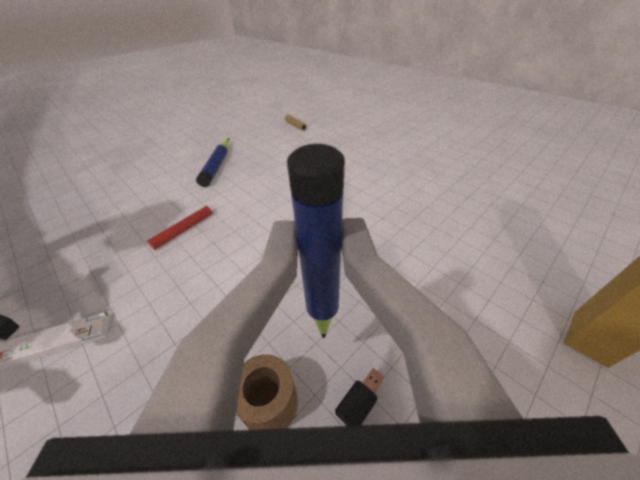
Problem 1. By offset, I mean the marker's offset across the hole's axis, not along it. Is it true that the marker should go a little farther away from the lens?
No
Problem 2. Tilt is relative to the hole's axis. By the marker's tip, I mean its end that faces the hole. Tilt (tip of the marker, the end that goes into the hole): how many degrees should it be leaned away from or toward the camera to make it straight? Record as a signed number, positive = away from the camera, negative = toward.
-2°
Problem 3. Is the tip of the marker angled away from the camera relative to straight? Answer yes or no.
yes
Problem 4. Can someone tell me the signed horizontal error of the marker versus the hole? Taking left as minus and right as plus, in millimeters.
+37.7 mm
